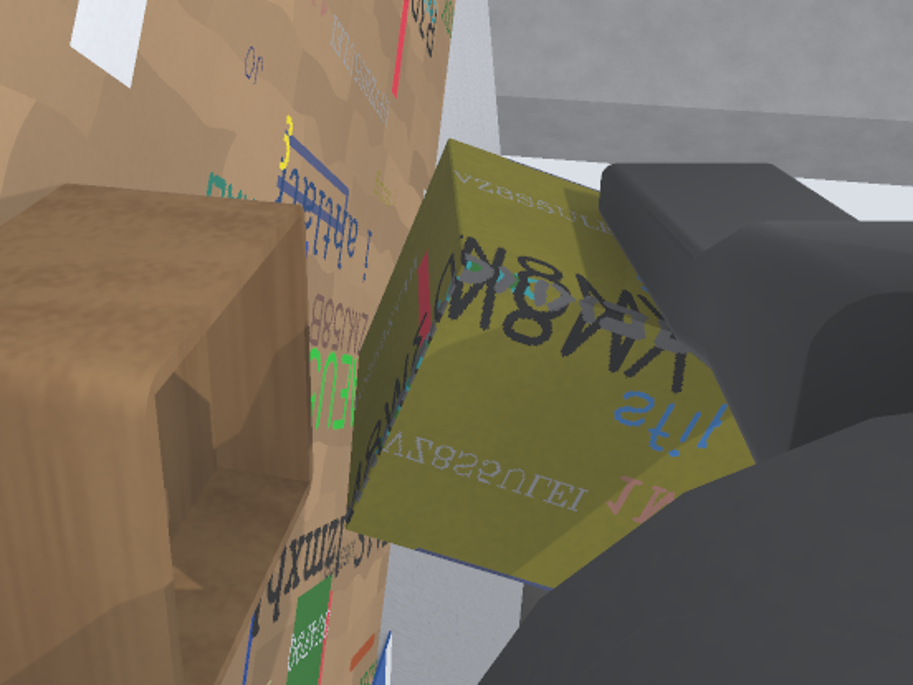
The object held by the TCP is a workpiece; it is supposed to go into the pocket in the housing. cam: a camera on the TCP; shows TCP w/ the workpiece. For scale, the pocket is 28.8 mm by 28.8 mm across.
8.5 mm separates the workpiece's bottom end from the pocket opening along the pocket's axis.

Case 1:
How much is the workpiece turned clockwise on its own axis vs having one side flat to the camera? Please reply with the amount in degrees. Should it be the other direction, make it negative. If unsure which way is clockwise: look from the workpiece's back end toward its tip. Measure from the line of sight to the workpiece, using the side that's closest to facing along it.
-29
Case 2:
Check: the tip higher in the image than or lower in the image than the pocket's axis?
Higher
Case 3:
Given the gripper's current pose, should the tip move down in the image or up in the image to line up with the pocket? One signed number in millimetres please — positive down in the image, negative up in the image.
12.8
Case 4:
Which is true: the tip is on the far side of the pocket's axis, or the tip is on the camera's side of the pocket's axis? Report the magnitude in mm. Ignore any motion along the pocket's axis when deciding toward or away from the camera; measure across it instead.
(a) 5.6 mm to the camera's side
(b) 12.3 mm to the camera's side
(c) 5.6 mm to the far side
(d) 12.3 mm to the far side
d
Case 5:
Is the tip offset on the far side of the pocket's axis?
Yes
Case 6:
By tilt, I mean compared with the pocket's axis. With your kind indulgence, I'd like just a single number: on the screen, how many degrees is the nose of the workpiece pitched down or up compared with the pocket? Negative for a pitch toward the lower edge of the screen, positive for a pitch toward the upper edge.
+10°
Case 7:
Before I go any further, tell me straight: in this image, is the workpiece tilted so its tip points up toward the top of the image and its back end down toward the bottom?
Yes
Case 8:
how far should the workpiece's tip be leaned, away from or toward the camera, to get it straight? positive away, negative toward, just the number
+22°
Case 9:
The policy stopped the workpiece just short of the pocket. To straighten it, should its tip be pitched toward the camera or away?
Its tip should be pitched away from the camera.
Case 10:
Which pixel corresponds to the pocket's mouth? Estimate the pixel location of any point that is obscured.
[250, 448]
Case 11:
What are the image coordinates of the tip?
[400, 316]
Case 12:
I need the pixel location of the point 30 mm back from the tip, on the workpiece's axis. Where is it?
[690, 412]
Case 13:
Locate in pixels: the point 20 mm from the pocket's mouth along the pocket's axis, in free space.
[499, 487]
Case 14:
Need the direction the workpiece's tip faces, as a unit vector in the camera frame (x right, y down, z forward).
[-0.94, -0.32, -0.11]
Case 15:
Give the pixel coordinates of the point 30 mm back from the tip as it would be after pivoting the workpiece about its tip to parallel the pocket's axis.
[739, 356]
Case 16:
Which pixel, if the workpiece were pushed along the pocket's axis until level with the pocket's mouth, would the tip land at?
[313, 306]
